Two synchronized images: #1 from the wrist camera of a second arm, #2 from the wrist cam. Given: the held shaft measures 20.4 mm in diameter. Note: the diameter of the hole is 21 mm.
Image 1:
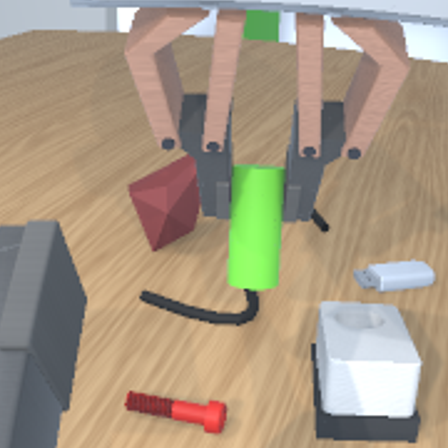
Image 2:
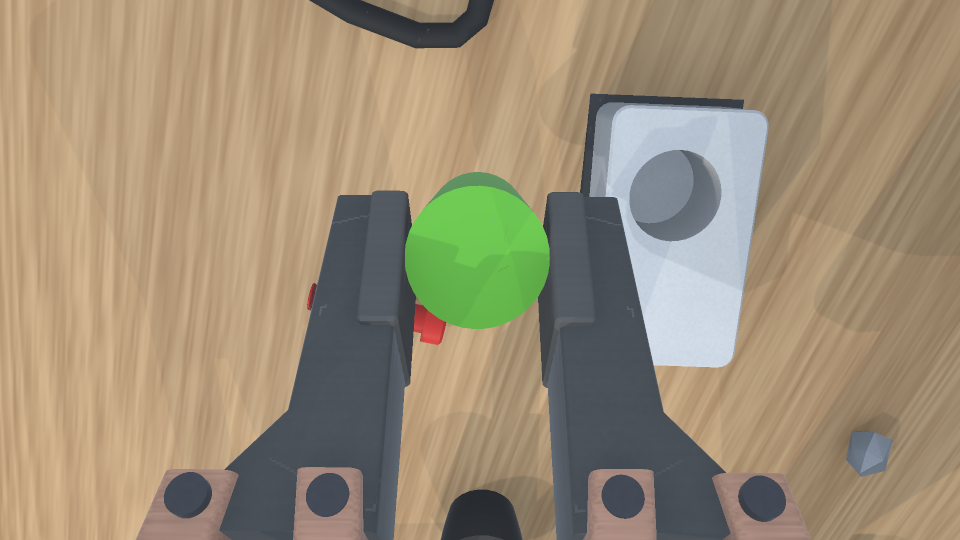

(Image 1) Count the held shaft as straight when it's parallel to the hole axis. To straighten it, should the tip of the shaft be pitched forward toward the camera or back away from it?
The tip should be pitched back away from the camera.
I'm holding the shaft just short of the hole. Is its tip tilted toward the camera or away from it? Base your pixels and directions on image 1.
Toward the camera.
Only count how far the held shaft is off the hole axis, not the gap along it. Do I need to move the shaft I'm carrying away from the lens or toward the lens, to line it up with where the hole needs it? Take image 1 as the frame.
I need to move it away from the lens.
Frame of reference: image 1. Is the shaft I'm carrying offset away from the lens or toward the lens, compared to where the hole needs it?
It's offset toward the lens.
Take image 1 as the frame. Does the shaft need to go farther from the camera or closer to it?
Farther from the camera, by 7.6 mm.
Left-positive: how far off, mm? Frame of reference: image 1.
44.3 mm
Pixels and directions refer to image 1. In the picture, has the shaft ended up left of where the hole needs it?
Yes
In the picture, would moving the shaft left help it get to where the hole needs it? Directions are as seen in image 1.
No
